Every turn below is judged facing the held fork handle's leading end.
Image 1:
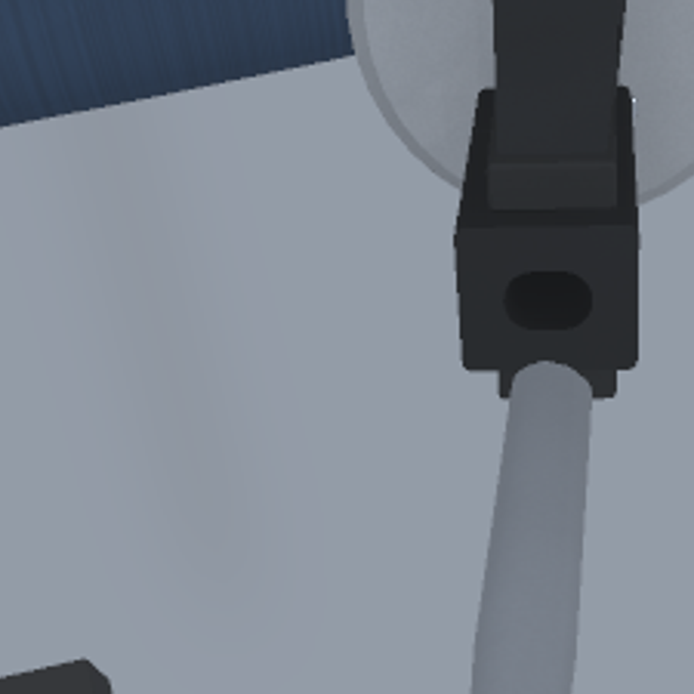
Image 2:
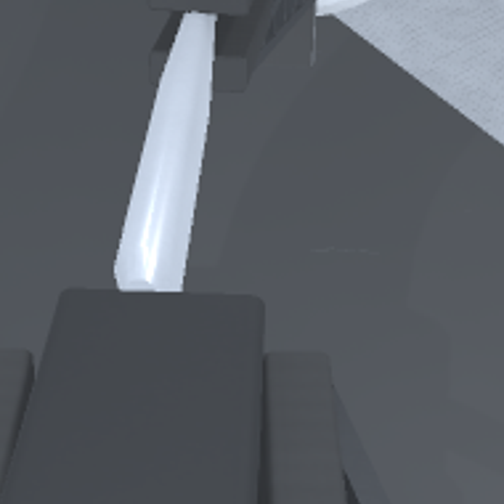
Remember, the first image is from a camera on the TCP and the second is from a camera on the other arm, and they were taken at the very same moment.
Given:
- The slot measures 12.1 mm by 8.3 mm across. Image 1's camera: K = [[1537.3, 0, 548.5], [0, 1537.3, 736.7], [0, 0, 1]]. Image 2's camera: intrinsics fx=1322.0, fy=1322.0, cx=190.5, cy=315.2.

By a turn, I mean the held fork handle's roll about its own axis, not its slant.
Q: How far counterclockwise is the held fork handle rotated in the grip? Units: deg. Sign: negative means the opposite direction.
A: 14
